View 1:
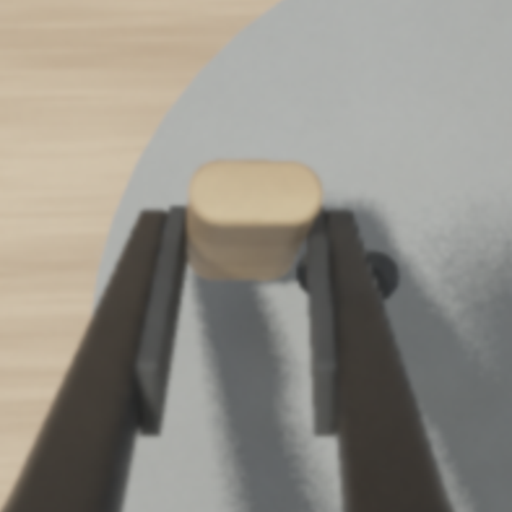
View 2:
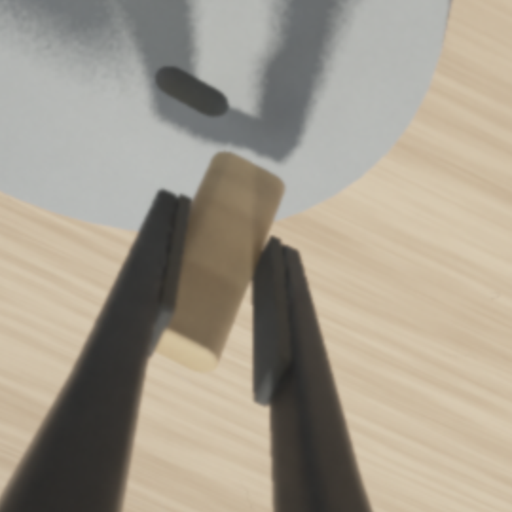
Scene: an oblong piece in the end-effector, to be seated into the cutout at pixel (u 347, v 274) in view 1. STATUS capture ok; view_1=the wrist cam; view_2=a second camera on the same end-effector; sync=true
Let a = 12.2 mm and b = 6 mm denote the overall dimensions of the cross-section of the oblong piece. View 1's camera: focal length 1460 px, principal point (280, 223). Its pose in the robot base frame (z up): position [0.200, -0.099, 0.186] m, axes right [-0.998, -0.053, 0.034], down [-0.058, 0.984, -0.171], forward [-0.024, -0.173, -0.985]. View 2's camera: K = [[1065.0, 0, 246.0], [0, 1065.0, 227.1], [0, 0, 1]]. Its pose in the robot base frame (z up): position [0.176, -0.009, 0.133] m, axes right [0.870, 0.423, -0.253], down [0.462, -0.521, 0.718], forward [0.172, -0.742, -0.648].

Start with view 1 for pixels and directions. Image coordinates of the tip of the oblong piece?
(240, 254)

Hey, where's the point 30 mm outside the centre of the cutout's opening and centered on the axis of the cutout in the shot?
(371, 233)

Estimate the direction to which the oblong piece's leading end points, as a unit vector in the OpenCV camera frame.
[-0.07, 0.19, 0.98]

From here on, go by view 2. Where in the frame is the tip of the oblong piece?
(248, 174)

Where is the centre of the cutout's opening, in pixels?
(191, 91)

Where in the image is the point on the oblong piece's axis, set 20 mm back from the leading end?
(207, 272)

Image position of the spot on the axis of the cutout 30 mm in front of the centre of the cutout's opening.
(128, 232)

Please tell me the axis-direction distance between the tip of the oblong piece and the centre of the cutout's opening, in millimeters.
9.3

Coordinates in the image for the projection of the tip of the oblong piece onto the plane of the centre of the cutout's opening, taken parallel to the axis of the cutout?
(263, 133)

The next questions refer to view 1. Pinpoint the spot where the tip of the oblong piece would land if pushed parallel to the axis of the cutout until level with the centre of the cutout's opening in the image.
(239, 265)

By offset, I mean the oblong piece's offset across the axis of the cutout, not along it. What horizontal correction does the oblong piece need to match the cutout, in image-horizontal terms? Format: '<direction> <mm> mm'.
right 12.9 mm

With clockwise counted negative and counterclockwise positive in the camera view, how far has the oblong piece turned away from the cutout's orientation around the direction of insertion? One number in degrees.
+3°

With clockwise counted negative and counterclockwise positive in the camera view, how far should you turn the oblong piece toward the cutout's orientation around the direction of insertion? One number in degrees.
-3°

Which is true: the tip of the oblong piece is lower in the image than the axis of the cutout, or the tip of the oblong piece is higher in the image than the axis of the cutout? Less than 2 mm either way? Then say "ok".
ok

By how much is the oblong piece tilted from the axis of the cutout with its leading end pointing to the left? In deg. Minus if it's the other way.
2

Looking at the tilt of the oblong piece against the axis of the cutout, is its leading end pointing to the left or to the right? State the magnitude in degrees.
2 degrees left
